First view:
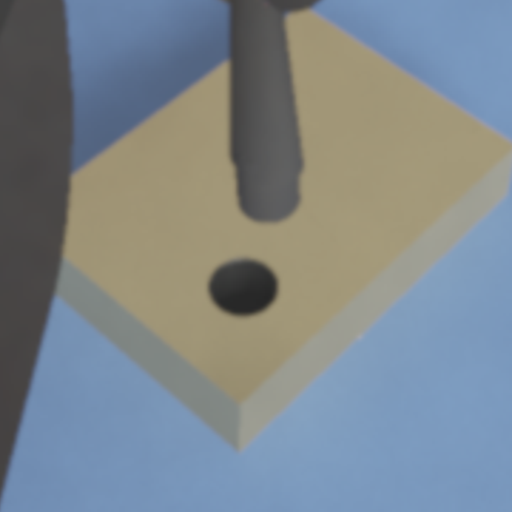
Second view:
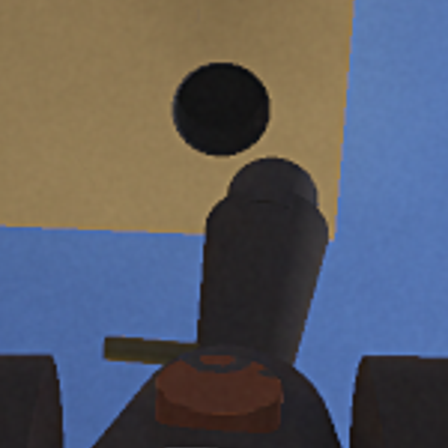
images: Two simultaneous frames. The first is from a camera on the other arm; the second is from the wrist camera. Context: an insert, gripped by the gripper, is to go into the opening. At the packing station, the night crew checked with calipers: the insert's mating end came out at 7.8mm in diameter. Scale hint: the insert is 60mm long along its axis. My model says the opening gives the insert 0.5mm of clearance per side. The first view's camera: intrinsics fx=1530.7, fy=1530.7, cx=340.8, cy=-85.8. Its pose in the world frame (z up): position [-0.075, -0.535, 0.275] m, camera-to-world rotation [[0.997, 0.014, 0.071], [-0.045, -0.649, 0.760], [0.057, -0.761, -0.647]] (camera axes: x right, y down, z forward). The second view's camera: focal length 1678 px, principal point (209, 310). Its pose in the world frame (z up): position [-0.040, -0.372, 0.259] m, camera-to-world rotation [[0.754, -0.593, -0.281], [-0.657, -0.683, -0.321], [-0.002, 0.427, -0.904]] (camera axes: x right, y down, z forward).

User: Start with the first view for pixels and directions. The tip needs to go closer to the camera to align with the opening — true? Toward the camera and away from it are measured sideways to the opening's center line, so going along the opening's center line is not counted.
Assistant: no
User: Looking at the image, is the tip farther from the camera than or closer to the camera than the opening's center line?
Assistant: closer
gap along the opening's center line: 21.8 mm
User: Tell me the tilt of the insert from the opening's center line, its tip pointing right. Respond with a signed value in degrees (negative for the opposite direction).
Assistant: 4
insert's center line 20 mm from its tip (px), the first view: (261, 80)
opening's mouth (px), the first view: (243, 286)
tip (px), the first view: (269, 200)
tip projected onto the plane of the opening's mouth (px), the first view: (264, 307)
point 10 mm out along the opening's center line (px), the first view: (244, 239)
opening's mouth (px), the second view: (221, 110)
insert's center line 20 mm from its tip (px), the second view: (255, 297)
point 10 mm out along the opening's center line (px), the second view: (221, 145)
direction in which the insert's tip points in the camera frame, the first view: [0.02, 0.80, 0.60]
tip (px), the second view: (272, 199)
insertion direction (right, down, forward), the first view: [-0.06, 0.76, 0.65]
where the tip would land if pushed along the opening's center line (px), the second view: (265, 115)
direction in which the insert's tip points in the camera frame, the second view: [0.10, -0.42, 0.90]
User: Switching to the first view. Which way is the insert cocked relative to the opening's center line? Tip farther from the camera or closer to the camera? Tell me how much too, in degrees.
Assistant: 4° closer
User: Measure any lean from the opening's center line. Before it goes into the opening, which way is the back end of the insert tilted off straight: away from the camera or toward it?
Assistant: The back end is tilted 4° away from the camera.
